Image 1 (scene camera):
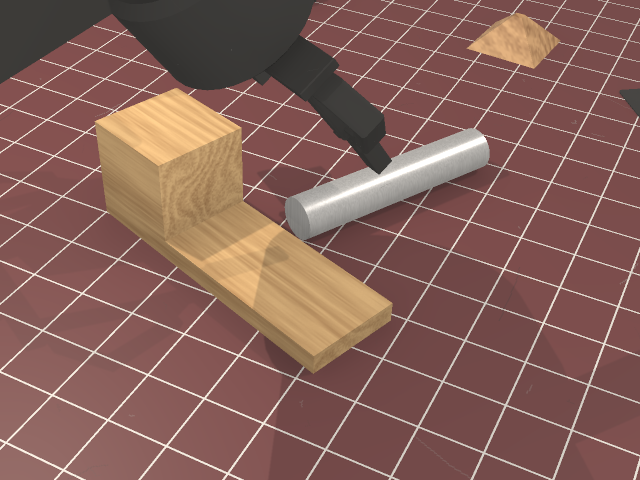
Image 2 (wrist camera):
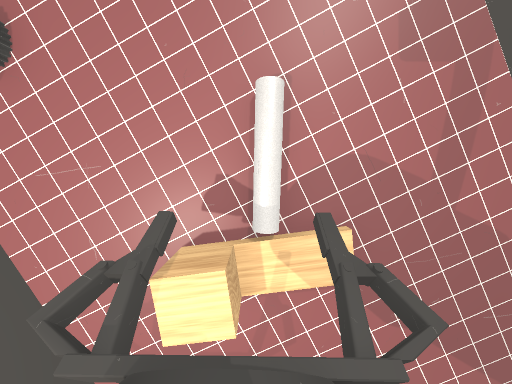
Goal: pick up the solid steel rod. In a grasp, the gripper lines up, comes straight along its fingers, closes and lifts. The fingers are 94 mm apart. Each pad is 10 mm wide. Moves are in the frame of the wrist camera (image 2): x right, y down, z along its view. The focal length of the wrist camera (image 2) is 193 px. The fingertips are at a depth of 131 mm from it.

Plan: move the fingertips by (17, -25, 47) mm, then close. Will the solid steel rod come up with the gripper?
Yes

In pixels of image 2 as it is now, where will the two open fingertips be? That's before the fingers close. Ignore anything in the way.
(215, 182) and (317, 182)

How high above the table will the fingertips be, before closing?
10 mm
